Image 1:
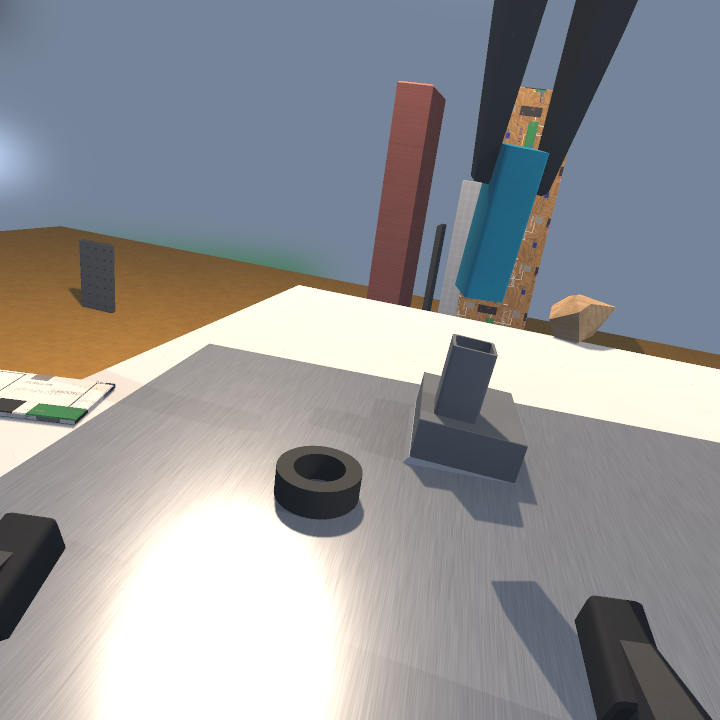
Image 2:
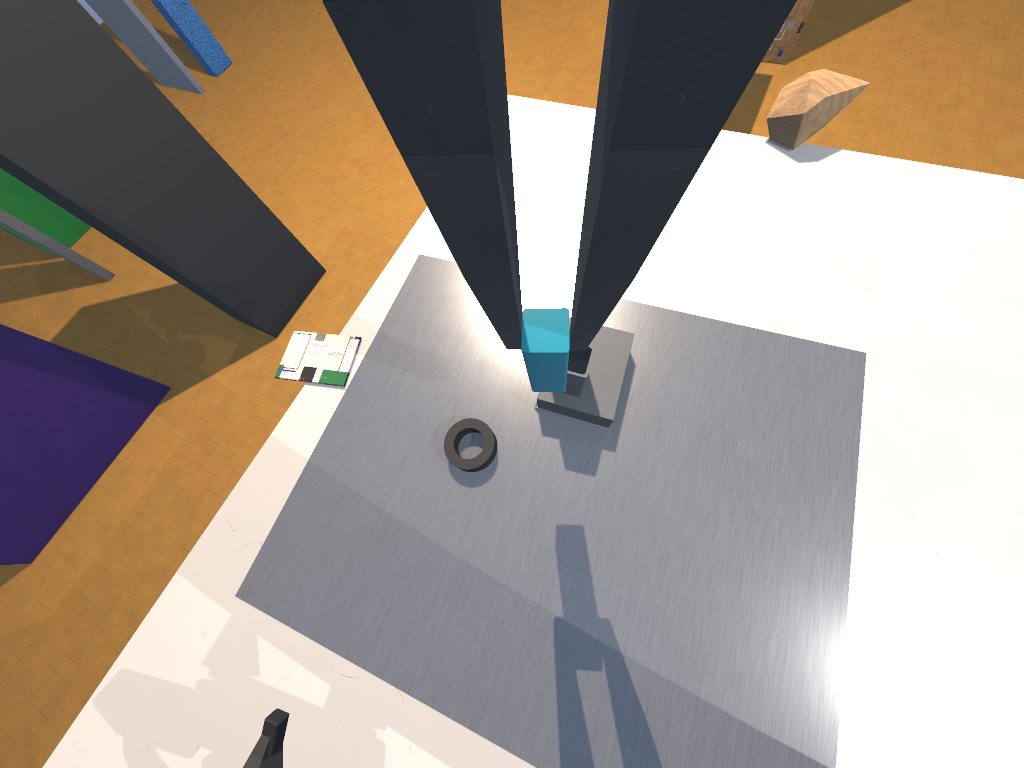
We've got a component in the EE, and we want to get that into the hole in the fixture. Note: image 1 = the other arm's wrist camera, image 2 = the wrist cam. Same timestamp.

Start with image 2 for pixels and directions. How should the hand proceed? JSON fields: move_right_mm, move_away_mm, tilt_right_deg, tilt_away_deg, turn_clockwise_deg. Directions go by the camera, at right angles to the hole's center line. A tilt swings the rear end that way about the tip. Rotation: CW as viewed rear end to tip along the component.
{"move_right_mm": 12.8, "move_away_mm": 27.0, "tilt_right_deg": 2, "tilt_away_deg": 6, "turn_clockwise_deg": 15}
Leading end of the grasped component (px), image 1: (478, 293)
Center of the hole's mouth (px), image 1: (474, 344)
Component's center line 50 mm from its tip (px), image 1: (511, 177)
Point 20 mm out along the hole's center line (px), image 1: (485, 307)
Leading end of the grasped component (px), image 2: (548, 376)
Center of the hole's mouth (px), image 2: (573, 357)
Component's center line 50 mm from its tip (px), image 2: (546, 341)
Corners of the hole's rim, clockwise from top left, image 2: (563, 340), (592, 348), (585, 375), (554, 367)
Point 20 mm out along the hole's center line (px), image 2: (576, 343)
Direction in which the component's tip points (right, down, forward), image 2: [0.12, 0.26, 0.96]
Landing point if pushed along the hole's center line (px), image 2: (548, 394)
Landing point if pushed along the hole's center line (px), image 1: (459, 357)

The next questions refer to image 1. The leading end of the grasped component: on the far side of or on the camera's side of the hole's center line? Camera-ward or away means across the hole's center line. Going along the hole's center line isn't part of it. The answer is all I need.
Camera's side

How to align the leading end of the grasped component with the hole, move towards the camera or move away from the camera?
Away
